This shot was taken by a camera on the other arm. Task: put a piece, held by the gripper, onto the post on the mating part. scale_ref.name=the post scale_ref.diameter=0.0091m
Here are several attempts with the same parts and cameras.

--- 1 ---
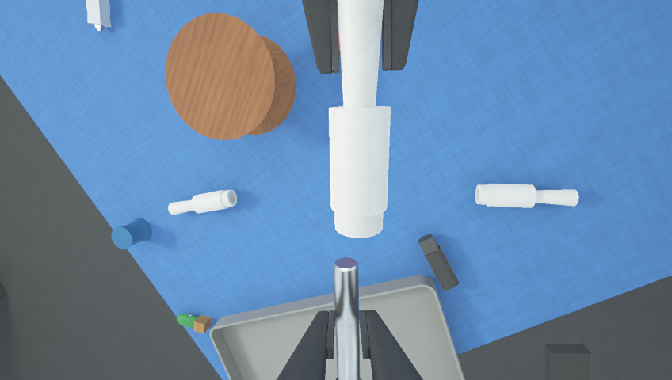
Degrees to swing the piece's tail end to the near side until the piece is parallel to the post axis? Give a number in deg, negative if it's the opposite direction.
-1.6

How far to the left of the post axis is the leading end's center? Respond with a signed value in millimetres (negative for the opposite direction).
-4.8

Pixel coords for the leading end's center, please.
(358, 227)

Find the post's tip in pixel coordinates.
(345, 262)

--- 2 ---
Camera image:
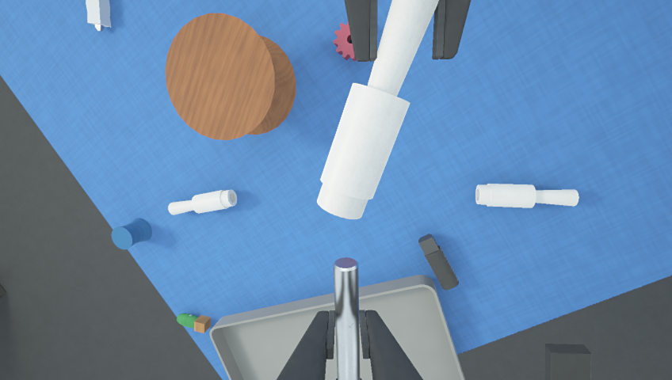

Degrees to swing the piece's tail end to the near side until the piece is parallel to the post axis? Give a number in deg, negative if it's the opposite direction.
0.0

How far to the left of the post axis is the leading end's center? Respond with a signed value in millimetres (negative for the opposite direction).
1.7

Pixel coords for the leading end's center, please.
(339, 208)

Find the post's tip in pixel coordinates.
(345, 262)

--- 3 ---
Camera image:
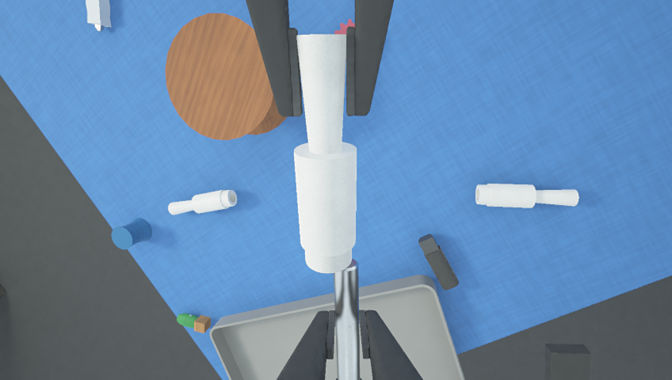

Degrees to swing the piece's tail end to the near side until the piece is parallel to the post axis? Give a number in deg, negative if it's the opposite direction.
-8.7

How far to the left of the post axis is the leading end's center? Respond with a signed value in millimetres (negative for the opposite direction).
6.0

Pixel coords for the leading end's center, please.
(328, 258)

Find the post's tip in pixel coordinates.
(345, 262)

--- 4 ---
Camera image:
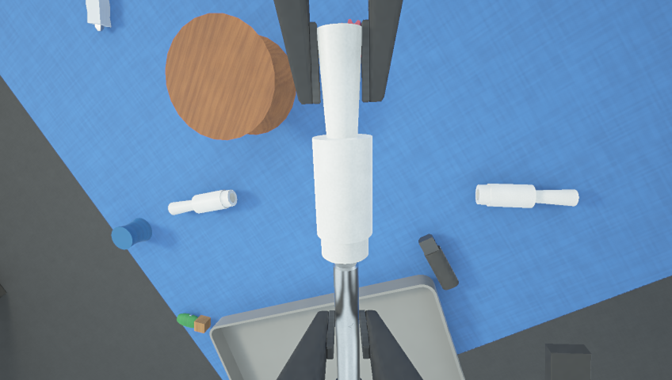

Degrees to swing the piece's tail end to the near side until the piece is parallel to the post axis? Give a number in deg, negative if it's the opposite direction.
0.0

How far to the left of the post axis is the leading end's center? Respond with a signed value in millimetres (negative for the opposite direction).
0.1

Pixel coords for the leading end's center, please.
(345, 252)

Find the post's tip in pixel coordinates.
(345, 262)

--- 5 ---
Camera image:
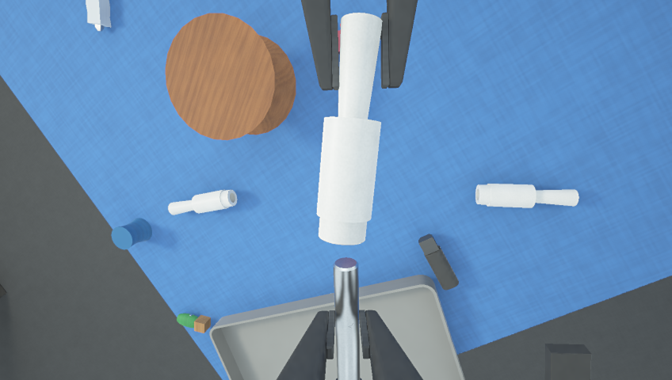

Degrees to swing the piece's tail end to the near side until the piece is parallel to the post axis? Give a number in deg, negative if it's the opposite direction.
7.6

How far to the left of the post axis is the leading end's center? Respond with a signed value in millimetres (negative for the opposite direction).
1.1

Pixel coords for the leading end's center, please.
(341, 237)

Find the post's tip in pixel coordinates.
(345, 262)

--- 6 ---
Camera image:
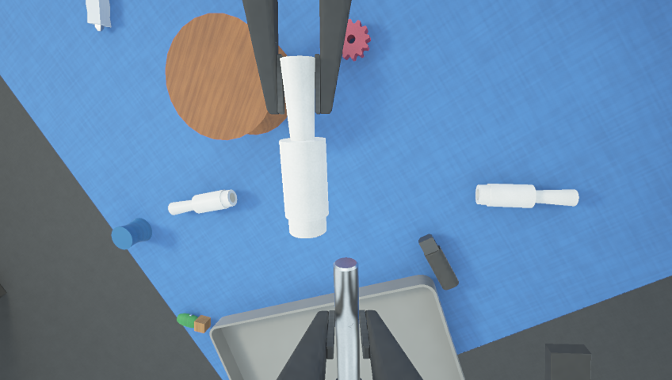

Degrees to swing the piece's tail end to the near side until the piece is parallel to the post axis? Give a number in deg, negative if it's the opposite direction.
0.0

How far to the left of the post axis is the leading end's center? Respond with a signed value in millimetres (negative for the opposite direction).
14.2

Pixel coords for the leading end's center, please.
(308, 230)

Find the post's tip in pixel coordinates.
(345, 262)

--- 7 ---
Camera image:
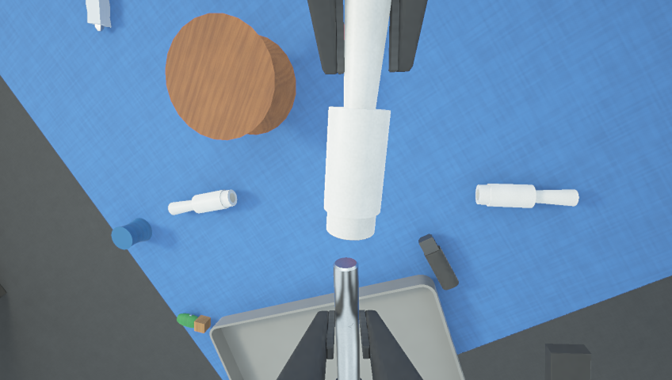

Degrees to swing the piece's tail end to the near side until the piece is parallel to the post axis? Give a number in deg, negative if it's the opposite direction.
-0.3

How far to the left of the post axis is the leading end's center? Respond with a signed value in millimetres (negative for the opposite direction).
-1.9

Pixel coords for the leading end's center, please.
(350, 230)

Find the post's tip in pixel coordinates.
(345, 262)

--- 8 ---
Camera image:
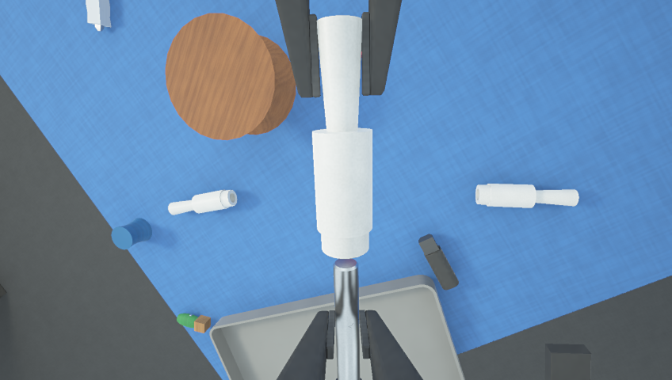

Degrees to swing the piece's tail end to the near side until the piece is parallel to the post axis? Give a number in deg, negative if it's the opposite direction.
0.0

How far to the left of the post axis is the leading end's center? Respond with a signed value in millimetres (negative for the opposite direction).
0.0

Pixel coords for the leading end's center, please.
(345, 247)

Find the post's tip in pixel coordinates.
(345, 262)
